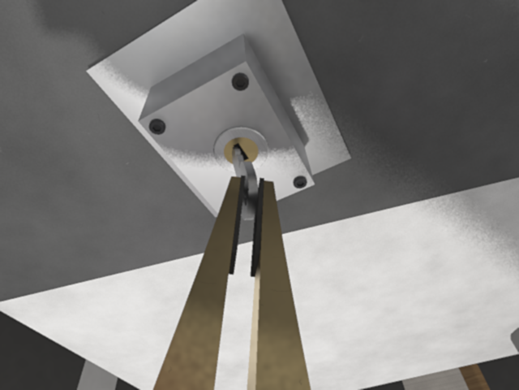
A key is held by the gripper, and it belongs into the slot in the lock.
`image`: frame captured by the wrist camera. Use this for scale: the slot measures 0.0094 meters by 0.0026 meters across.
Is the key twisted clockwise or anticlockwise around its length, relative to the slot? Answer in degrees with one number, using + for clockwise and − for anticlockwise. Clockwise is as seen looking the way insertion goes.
35
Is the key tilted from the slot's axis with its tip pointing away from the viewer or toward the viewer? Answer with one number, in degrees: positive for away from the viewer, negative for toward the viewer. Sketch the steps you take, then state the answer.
If it were straight, the key would be seen about 34° from end-on
It's seen about 31° from end-on
Its rear end leans 34 - 31 = 3° toward the viewer, so its tip points away from the viewer
Final answer: 3
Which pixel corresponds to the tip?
[234, 149]
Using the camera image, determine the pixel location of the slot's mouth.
[241, 152]
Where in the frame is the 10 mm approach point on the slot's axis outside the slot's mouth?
[241, 165]
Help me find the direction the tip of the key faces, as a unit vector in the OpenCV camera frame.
[-0.20, -0.60, 0.77]
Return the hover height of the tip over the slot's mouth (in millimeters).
0.4 mm
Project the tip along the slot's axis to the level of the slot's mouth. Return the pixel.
[234, 149]
